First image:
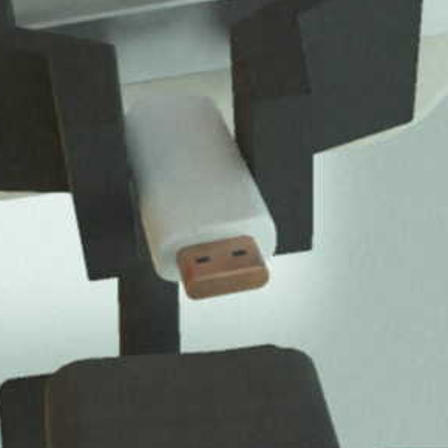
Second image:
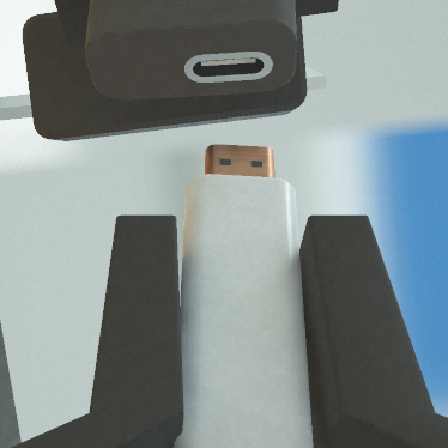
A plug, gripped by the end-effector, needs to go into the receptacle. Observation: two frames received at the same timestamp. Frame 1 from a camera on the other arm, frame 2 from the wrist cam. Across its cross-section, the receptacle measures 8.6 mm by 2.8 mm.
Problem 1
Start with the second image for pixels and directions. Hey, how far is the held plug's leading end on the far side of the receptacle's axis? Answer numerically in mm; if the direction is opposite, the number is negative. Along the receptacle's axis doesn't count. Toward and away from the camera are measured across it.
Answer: 4.4
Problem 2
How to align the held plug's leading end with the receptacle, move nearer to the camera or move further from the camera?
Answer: Nearer
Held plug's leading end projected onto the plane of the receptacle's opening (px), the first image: (245, 353)
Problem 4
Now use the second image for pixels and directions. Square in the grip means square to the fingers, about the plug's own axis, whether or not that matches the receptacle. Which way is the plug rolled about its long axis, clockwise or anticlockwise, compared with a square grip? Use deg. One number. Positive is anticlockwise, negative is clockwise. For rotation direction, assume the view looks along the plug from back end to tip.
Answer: -1
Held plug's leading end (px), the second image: (239, 151)
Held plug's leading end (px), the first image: (227, 284)
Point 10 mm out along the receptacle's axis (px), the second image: (228, 132)
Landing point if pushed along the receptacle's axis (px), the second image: (238, 90)
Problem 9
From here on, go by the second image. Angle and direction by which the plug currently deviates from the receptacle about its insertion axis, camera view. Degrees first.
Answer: 9° clockwise
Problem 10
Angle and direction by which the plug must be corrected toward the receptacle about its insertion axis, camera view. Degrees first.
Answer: 9° counterclockwise
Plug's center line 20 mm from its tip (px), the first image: (195, 195)
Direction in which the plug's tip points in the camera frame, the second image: [0.08, -0.79, 0.61]
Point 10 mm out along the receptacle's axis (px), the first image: (210, 316)
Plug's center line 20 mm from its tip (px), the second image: (240, 280)
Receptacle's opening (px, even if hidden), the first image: (227, 388)
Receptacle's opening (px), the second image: (228, 67)
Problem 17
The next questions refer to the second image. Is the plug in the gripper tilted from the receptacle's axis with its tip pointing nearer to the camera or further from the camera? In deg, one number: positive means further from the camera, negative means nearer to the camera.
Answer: 11
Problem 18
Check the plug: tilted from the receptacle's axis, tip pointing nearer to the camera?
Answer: No
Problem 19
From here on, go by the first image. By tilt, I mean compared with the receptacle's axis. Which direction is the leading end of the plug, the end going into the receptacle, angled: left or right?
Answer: right
